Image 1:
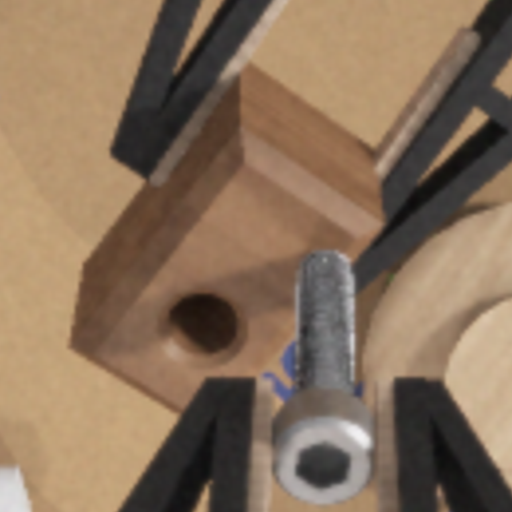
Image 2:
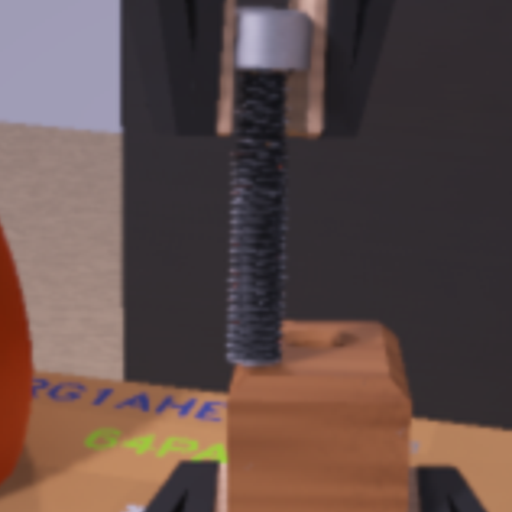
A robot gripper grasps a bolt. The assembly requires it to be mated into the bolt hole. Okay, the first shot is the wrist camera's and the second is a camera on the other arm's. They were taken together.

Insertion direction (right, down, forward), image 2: [-0.02, 0.96, 0.29]
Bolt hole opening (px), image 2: (316, 338)
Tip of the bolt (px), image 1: (325, 273)

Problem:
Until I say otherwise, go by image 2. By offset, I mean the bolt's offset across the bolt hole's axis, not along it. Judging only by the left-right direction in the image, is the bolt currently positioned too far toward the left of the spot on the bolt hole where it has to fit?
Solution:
Yes

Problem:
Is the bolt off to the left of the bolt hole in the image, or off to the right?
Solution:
It's off to the left.
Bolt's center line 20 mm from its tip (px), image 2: (261, 167)
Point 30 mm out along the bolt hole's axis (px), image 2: (321, 65)
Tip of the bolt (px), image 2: (255, 361)
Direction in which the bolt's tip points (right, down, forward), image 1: [0.00, -0.53, 0.85]
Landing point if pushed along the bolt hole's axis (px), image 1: (325, 272)
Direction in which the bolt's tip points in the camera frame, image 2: [-0.04, 0.97, 0.26]

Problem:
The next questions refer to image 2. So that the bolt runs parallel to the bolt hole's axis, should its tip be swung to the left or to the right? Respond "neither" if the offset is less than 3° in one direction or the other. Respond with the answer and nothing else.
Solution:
neither
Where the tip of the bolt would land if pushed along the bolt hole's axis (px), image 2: (254, 363)
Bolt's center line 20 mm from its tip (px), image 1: (324, 374)
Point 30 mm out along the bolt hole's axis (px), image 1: (194, 490)

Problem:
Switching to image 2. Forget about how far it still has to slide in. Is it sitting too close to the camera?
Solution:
Yes
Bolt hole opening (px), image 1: (202, 329)

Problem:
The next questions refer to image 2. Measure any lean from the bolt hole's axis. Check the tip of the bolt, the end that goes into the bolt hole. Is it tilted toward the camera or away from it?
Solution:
Toward the camera

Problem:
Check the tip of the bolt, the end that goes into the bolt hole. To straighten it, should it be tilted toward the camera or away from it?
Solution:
Away from it

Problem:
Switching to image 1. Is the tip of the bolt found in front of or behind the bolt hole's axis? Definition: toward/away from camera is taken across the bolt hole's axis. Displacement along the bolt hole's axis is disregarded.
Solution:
In front

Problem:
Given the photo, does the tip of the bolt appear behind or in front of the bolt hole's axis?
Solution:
In front
